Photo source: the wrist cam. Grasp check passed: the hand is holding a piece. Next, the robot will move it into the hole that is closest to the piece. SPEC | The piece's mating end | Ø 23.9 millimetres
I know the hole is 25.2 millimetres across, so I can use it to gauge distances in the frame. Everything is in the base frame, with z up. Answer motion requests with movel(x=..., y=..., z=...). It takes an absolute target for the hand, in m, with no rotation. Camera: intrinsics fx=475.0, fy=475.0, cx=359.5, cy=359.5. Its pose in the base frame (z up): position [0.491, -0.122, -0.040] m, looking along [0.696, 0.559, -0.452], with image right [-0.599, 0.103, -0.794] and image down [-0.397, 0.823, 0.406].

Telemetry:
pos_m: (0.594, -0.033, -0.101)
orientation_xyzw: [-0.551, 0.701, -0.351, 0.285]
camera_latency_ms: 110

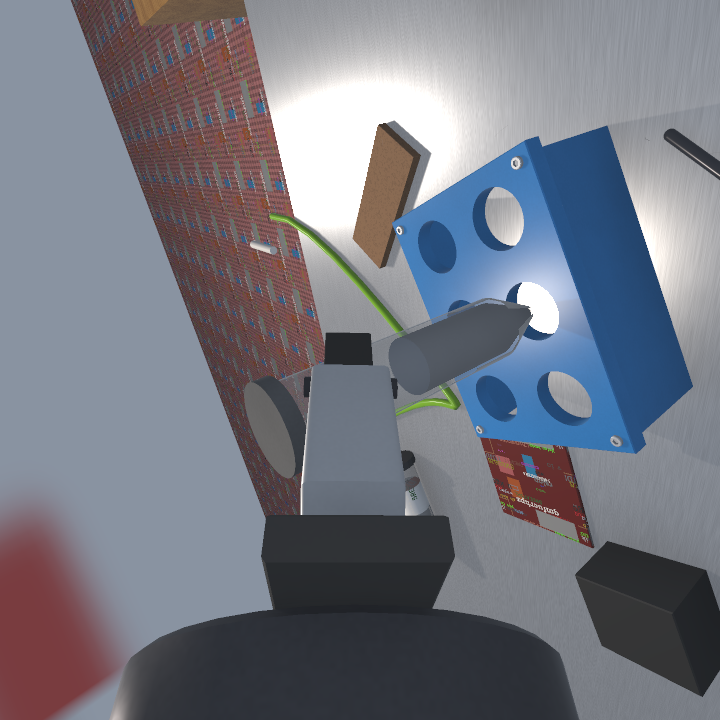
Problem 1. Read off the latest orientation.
[-0.551, 0.701, -0.351, 0.285]
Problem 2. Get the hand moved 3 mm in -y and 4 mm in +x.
movel(x=0.598, y=-0.036, z=-0.101)
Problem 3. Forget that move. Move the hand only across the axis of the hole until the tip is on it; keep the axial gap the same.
movel(x=0.593, y=-0.033, z=-0.101)
